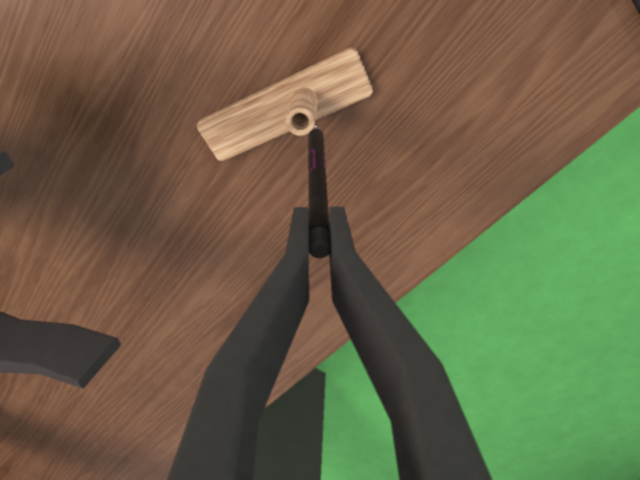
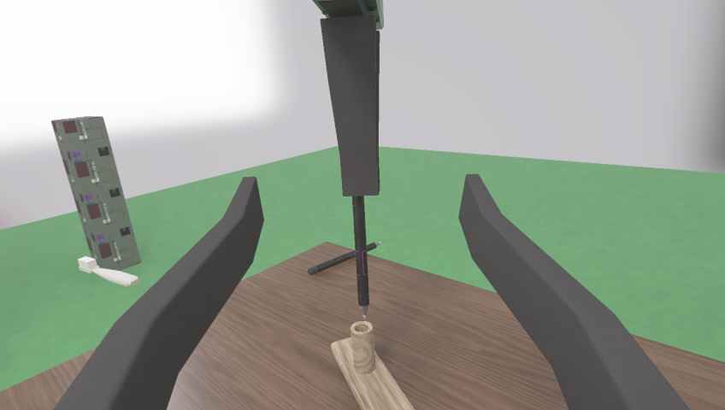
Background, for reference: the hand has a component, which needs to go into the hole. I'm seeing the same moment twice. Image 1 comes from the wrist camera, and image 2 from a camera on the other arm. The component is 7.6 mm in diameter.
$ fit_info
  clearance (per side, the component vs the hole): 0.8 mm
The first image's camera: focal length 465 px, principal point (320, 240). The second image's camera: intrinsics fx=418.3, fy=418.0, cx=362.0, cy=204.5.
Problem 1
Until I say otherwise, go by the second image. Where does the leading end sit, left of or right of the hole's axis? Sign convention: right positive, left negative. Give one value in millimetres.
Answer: 2.6
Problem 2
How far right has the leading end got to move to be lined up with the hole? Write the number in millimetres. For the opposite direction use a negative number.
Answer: -2.6
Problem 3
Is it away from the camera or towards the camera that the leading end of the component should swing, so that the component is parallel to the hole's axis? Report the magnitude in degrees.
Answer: Away, 3.8°
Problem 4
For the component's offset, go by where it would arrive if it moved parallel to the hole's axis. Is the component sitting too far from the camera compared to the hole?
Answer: Yes
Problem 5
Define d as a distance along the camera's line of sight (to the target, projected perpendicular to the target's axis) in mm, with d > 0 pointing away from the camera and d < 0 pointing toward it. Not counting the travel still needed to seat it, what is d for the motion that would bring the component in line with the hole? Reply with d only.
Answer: -7.6
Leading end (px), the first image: (315, 126)
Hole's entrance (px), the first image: (300, 122)
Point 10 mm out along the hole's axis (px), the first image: (298, 130)
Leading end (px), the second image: (364, 318)
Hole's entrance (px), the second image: (361, 327)
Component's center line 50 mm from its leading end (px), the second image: (360, 248)
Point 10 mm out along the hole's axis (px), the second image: (360, 313)
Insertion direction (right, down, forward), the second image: [0.08, 0.95, 0.30]
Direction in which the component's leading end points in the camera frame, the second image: [0.05, 0.97, 0.24]
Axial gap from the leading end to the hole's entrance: 1.3 mm
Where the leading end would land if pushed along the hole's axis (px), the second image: (364, 320)
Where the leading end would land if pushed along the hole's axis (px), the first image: (315, 125)
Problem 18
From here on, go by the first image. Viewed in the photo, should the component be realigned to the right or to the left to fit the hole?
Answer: Left
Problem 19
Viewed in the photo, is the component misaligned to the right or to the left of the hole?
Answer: Right
